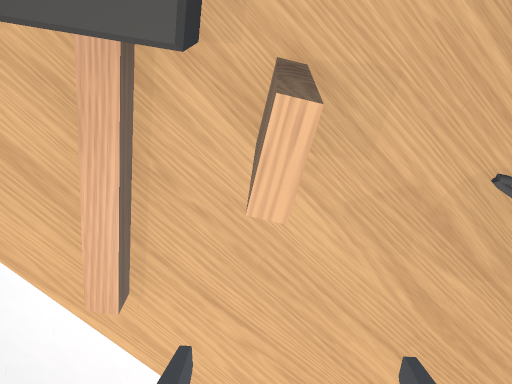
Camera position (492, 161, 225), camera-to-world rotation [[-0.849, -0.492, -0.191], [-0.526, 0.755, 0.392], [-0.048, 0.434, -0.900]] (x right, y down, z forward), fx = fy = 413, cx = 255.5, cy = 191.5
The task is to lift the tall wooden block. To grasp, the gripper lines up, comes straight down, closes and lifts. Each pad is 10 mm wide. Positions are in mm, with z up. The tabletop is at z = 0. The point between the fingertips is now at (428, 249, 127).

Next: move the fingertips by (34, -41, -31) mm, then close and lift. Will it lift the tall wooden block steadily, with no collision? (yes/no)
no

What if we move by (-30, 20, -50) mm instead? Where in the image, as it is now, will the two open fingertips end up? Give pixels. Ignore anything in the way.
(248, 323) and (394, 330)

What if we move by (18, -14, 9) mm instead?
(154, 326) and (392, 337)

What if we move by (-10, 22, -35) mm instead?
(202, 332) and (361, 339)
